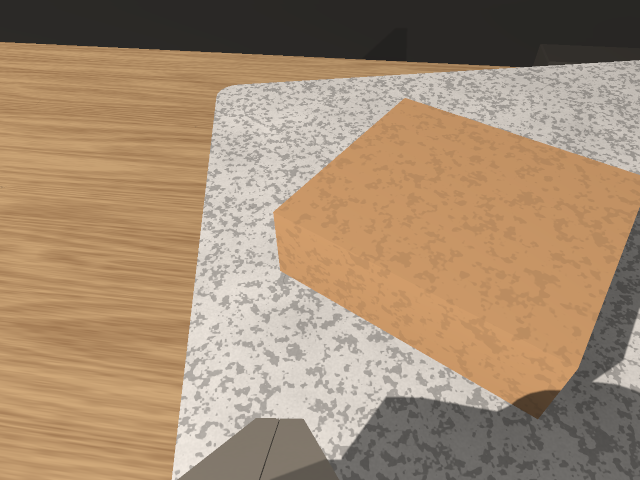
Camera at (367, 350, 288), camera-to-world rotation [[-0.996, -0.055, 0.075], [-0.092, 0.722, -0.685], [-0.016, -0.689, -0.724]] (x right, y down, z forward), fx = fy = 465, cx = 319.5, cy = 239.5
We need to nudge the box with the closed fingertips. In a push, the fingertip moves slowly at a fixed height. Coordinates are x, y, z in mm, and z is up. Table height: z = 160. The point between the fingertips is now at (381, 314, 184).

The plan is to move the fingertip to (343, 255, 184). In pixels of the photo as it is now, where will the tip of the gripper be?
(434, 253)

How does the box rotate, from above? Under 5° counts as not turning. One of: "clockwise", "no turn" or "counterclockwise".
no turn

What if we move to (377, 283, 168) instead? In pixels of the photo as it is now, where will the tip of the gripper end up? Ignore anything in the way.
(313, 358)
